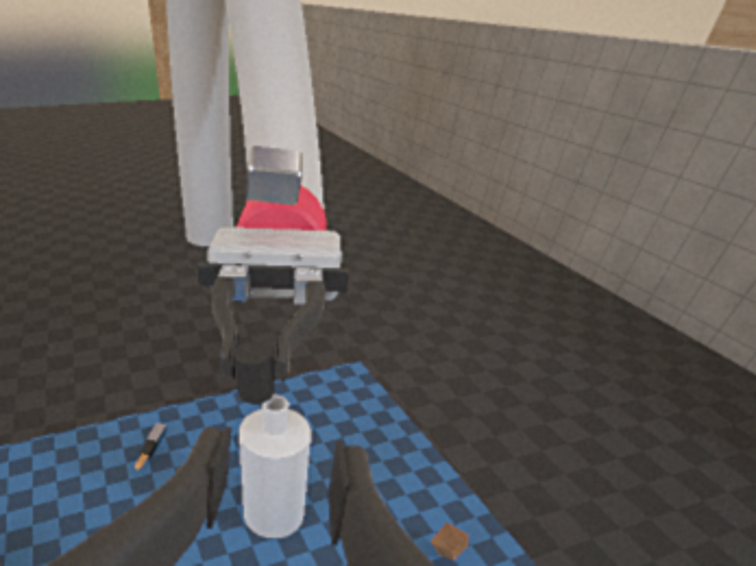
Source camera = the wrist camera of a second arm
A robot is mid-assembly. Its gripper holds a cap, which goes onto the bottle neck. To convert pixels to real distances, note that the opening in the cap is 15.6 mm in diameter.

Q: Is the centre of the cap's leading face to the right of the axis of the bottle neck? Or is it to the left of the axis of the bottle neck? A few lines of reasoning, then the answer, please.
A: Bottom at x=256, y=392, bottle neck at x=275, y=403
Gap along the axis ≈ 12.3 mm
Pushed straight on, it lands at x=256, y=409
Its miss has a component of 18.7 px left
Scale that way ≈ 1.8 px/mm
Offset = 18.7 / 1.8 = 10.4 mm
Answer: Left
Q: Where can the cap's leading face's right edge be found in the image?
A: x=274, y=391
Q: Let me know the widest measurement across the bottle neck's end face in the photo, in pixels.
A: 25 px
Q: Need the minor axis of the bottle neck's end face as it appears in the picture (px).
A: 17 px
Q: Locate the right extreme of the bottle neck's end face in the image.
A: x=288, y=403
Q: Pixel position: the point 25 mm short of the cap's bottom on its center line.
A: x=253, y=354
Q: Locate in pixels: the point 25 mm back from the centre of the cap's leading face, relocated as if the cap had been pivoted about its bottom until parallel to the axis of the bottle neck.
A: x=255, y=354
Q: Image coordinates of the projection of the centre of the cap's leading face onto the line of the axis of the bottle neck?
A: x=275, y=386
